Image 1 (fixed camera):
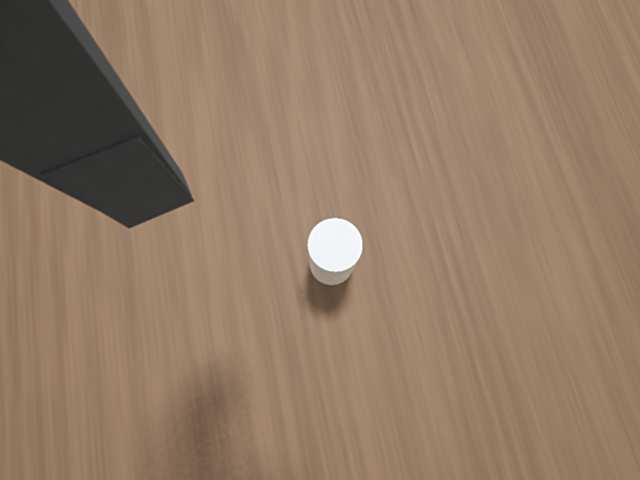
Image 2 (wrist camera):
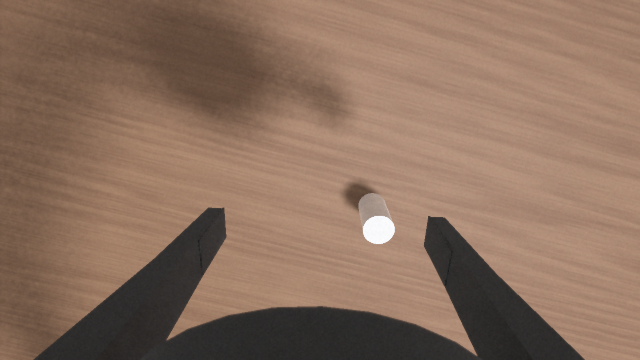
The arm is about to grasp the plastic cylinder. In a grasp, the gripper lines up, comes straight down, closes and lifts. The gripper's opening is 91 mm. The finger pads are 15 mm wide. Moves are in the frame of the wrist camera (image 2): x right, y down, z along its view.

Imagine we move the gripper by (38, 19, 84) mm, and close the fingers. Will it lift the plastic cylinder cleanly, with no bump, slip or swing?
No.
